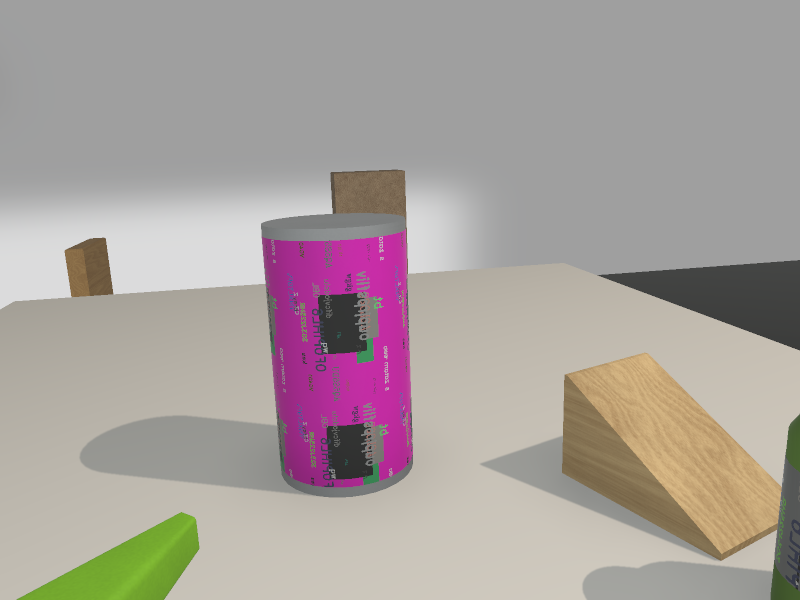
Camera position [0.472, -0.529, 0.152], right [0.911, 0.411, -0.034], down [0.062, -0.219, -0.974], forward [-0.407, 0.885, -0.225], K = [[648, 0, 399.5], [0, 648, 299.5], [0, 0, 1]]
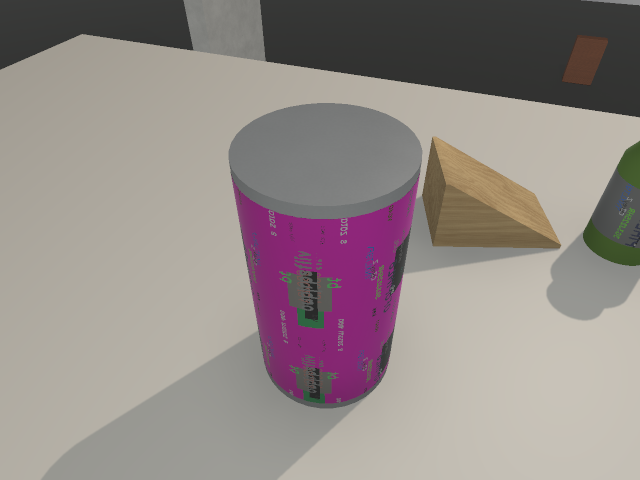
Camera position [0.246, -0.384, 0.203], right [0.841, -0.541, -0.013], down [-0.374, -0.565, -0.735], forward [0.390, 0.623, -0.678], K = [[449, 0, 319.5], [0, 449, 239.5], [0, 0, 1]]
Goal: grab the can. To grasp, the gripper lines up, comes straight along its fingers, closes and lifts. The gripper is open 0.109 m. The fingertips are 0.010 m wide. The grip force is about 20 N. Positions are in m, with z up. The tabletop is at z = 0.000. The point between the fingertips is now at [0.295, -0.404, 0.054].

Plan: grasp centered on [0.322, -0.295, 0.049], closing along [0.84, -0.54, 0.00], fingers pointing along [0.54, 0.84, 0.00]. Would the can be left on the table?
Yes.
